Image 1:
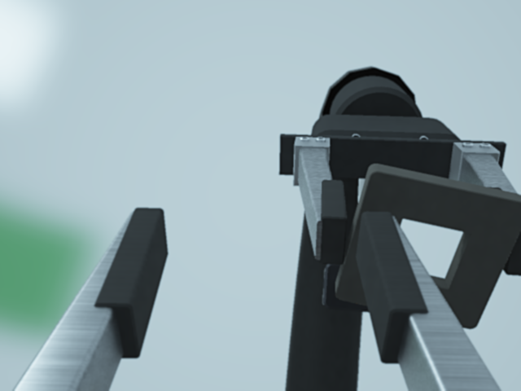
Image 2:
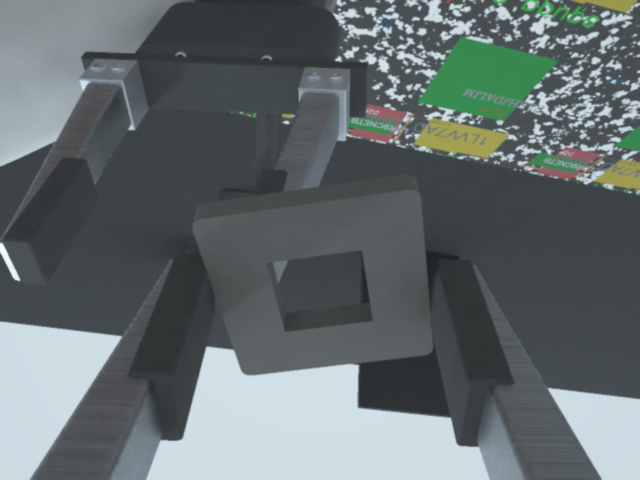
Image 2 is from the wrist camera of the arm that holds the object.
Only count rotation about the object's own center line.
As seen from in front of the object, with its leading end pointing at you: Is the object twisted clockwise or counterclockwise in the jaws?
clockwise
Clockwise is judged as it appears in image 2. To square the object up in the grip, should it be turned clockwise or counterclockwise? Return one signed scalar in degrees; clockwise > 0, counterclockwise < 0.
10
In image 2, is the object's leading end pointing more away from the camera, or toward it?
away
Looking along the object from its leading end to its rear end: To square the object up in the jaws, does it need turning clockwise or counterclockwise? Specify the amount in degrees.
counterclockwise, 10°
